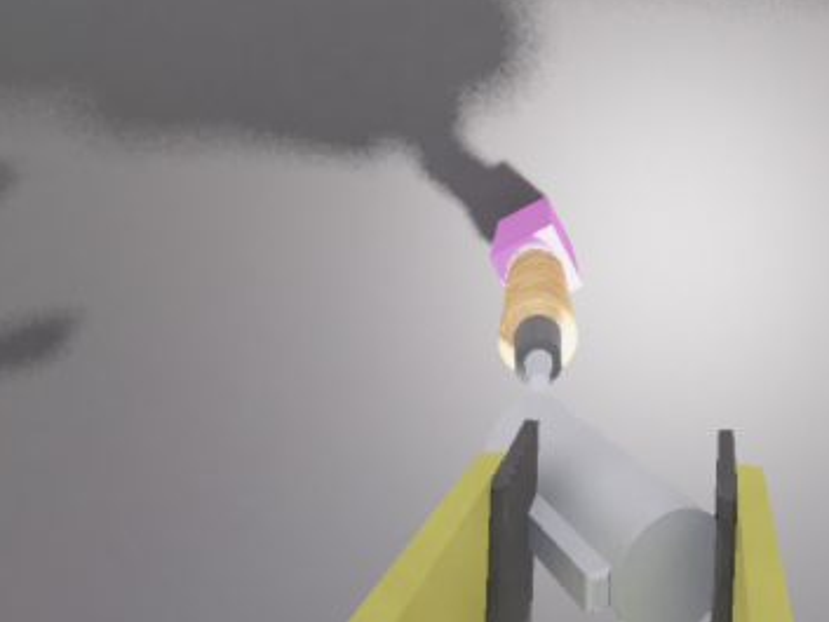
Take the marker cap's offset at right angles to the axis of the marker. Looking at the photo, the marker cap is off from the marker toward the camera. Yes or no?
Yes

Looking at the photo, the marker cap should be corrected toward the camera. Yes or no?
No

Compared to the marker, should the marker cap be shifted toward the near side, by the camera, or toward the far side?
Toward the far side, 0.8 mm.

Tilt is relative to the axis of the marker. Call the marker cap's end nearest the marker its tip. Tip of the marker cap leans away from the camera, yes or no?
No

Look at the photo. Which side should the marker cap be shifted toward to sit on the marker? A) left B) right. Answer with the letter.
B

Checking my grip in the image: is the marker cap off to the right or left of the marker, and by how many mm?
Left, 1.1 mm

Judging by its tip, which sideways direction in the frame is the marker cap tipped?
Left

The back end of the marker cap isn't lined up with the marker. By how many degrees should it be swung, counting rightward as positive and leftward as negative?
-23°

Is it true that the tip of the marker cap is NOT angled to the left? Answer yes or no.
no
